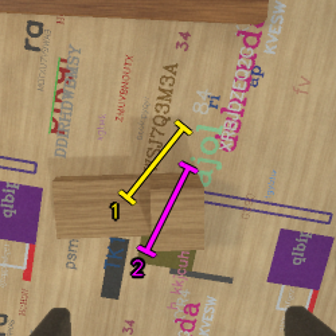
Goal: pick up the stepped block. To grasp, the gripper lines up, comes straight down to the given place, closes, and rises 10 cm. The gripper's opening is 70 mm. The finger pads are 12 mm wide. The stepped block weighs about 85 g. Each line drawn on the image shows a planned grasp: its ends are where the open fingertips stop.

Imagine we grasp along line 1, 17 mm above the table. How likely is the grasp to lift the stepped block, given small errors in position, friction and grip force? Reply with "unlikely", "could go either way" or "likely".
unlikely
